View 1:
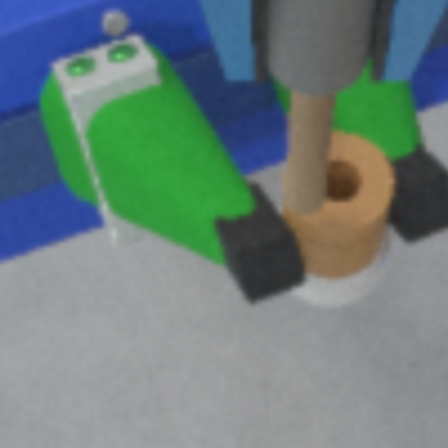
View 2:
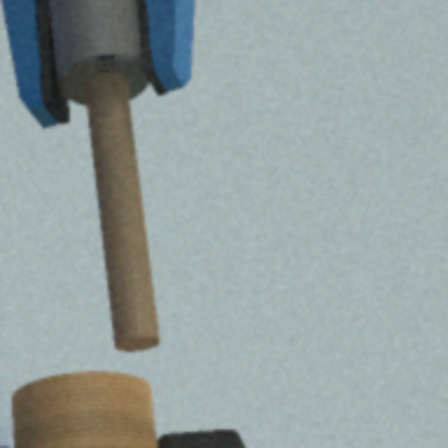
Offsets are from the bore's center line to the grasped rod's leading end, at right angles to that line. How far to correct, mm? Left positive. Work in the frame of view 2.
7.0 mm
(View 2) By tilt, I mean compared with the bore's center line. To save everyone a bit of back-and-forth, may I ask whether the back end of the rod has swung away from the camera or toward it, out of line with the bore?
Toward
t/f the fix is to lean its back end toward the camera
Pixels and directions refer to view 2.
false
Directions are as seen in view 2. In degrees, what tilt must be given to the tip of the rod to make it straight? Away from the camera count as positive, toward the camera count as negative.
-3°
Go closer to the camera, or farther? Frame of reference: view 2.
Closer.
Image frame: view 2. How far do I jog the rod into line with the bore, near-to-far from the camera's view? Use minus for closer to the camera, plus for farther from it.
-3.9 mm
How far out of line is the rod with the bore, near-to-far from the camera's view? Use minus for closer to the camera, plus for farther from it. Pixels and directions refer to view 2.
+3.9 mm
